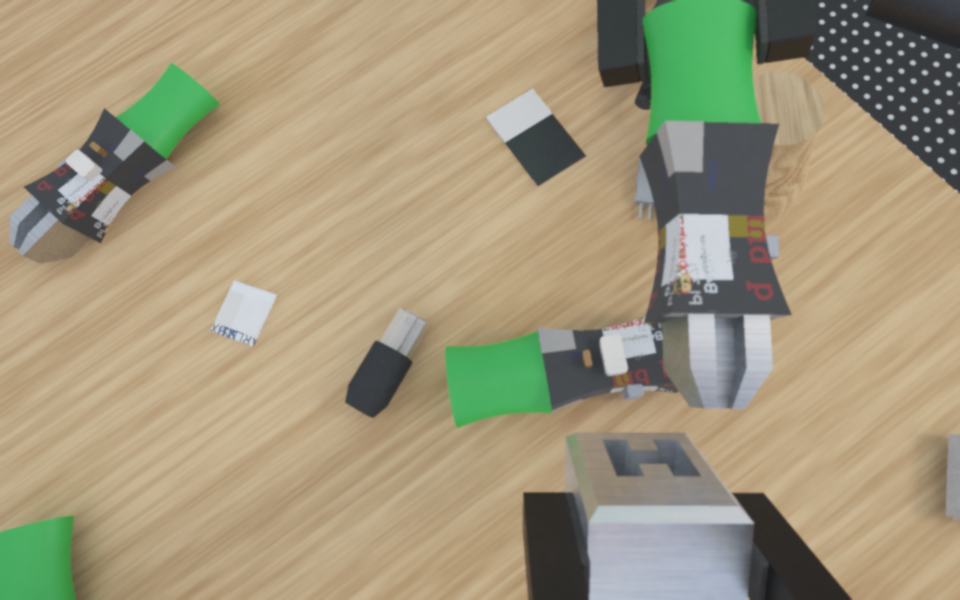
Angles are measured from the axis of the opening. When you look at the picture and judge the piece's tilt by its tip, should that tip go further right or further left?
The tip should go further left.
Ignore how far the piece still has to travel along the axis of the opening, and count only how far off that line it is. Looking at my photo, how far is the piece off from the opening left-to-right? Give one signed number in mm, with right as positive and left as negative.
+15 mm
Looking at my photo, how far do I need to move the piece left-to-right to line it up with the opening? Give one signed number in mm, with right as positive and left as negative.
-15 mm
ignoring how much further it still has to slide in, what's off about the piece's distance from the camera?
it's too far
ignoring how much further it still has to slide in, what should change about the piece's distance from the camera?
make it closer
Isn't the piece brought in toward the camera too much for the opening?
No
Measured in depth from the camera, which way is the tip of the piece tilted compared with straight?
Toward the camera
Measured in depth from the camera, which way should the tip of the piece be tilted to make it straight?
Away from the camera
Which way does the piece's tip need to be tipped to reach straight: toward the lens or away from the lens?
Away from the lens, by 20°.
